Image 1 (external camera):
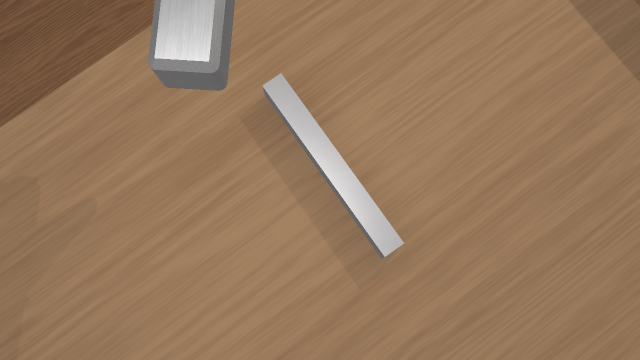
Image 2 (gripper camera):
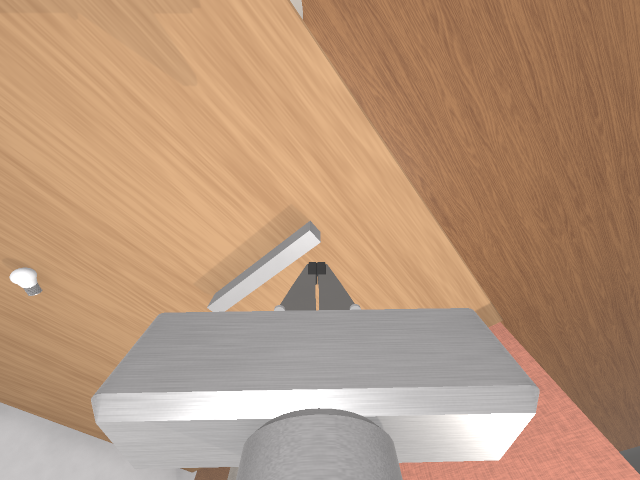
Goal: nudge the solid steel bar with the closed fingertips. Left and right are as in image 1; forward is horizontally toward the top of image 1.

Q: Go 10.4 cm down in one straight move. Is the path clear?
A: Yes.
